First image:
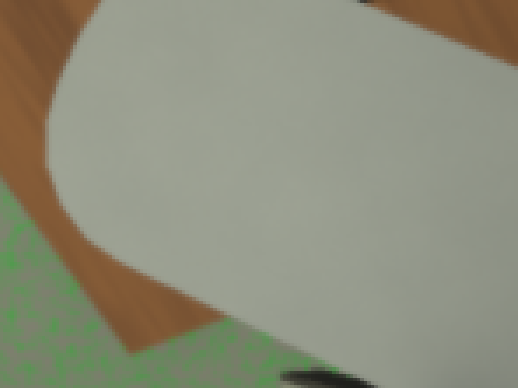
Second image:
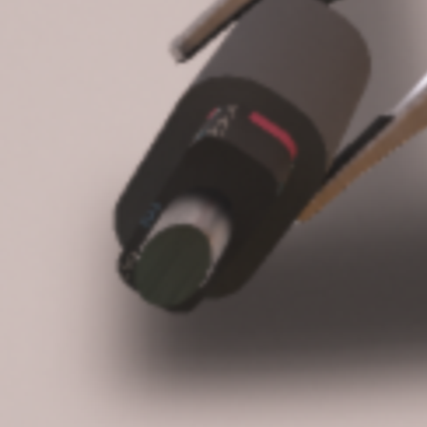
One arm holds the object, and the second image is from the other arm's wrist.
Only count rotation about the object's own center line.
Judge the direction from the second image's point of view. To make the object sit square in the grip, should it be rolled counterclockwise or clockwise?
Clockwise
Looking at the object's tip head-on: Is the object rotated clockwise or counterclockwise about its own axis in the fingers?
Counterclockwise
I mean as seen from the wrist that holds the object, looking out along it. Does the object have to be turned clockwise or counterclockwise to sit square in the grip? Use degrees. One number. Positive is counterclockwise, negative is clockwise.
+25
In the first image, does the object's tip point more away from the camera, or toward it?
Away
